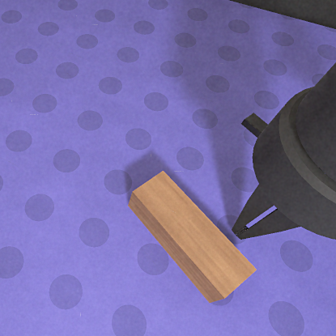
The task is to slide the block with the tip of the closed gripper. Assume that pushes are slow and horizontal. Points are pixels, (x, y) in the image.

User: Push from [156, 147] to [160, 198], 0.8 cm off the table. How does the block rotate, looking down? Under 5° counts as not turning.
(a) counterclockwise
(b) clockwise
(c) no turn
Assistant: a
